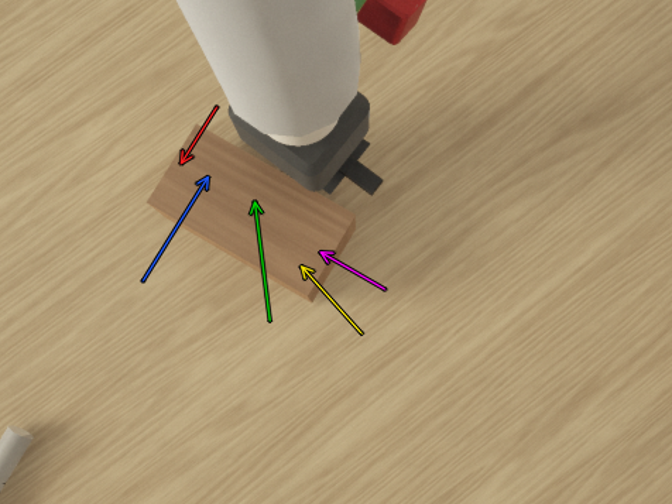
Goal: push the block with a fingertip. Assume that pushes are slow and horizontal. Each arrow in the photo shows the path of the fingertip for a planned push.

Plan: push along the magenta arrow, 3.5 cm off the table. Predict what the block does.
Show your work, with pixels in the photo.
The push goes from (384, 289) to (320, 252).
In the photo, it goes mostly left.
The center of mass is at (256, 216). Projected to the push's height, it's at (253, 212).
The push's line passes through the center of mass.
Pushing left, through the center of mass, slides it with almost no turn.
Answer: It slides along with almost no turn.
